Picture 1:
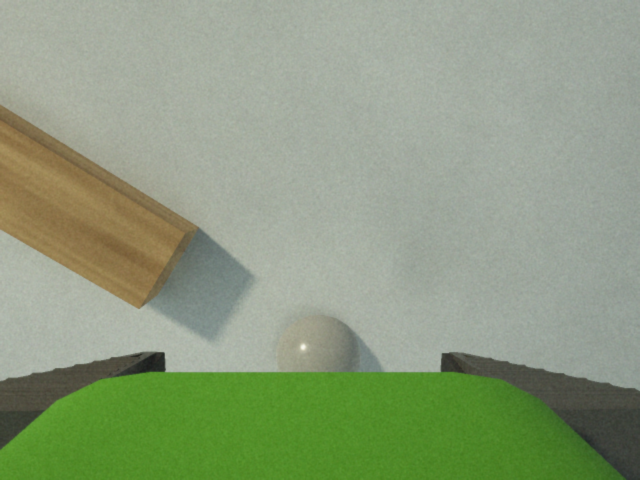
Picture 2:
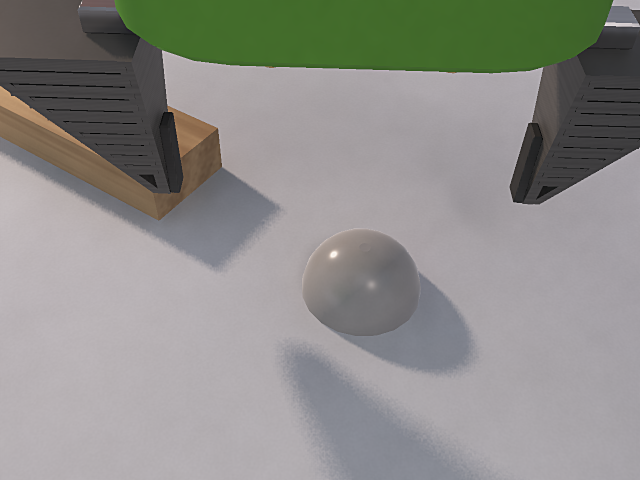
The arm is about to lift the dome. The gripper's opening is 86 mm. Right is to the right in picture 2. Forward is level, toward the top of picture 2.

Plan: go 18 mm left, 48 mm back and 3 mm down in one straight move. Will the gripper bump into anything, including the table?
No
